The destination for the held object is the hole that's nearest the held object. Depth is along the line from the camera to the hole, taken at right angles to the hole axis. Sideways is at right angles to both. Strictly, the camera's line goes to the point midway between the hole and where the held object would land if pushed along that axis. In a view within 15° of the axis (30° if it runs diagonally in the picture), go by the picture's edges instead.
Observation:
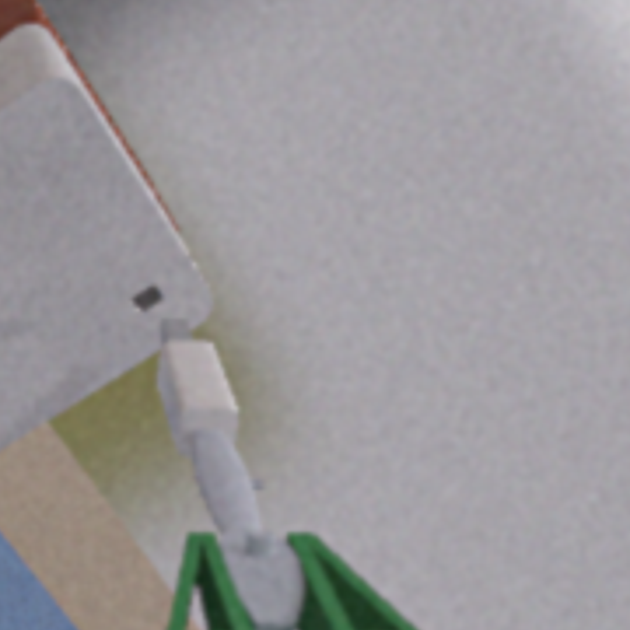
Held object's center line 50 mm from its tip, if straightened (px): (257, 499)
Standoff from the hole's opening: 8 mm
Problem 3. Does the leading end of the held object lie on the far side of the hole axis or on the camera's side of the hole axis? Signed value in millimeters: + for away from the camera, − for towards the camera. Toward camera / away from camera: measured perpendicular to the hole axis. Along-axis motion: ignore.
2
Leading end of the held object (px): (172, 326)
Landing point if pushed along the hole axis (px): (162, 306)
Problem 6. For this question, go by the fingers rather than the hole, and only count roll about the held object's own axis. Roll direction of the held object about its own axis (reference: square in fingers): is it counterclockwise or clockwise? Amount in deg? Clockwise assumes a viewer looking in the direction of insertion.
Unclear from this view: somewhere between 8 degrees clockwise and 28 degrees counterclockwise. A closer look or another angle would help.
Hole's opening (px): (147, 299)
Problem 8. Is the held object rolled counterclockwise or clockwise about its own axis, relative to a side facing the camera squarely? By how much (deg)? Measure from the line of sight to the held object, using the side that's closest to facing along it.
Can't tell exactly from this view: somewhere between 34 degrees clockwise and 3 degrees counterclockwise. I'd look again from closer, or from another side.
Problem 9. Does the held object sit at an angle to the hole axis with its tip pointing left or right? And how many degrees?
Right, 3 degrees
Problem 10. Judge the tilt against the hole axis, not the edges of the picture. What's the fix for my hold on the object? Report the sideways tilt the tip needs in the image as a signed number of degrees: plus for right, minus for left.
-3°
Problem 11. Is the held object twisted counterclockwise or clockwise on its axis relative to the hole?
Clockwise
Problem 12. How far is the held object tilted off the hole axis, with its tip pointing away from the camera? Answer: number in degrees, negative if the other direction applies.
0
